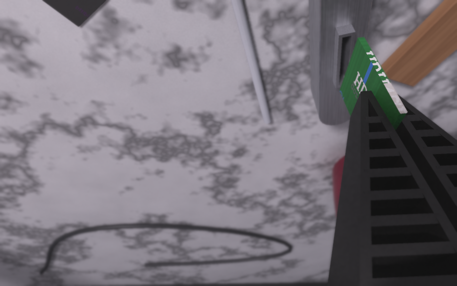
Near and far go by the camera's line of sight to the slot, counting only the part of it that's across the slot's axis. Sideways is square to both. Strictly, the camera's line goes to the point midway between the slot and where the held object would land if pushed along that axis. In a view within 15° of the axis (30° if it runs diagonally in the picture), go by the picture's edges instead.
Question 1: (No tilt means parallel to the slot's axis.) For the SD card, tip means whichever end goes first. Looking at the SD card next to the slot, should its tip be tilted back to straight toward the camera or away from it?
Its tip should be tilted back away from the camera.
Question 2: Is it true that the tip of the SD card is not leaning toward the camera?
No
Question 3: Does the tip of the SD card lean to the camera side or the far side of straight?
It leans to the camera side, by 2°.
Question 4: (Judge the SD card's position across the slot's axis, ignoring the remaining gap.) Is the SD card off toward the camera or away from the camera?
toward the camera
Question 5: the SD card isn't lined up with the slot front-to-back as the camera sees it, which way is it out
forward, toward the camera
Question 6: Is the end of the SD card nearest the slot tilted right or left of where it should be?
left
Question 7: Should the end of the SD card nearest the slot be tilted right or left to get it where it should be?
right
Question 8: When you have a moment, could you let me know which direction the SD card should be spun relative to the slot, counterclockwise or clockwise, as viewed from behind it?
Counterclockwise
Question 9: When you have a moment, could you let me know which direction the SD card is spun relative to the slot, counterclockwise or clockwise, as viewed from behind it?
Clockwise
